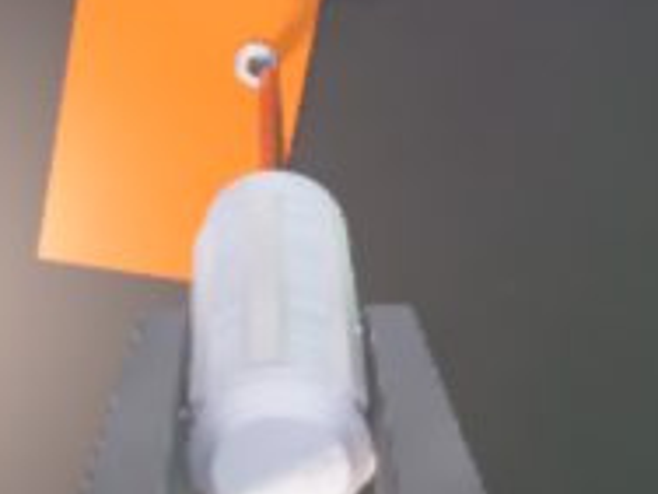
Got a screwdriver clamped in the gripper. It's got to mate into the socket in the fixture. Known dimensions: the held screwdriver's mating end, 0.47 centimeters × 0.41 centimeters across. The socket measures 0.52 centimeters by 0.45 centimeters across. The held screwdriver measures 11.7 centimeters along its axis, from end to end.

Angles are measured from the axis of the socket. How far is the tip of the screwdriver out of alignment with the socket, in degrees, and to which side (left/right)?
4 degrees, right
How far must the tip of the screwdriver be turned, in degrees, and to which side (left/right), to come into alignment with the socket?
4 degrees, left
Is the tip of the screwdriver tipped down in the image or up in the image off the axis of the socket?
Up
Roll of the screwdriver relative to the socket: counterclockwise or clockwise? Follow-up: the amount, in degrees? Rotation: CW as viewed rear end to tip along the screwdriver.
Unclear from this view: probably between 12 degrees clockwise and 25 degrees counterclockwise. I'd look again from closer, or from another side.
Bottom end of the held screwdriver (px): (269, 76)
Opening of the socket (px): (257, 66)
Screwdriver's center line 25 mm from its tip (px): (271, 129)
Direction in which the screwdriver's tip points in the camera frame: [0.02, -0.43, 0.90]
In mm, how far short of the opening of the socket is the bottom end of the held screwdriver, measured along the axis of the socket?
Unclear from nearly end-on: about 0 to 9 mm. A look from the side would settle it.
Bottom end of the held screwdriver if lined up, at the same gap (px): (259, 71)
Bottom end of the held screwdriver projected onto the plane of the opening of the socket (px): (267, 71)
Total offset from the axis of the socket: 2.3 mm
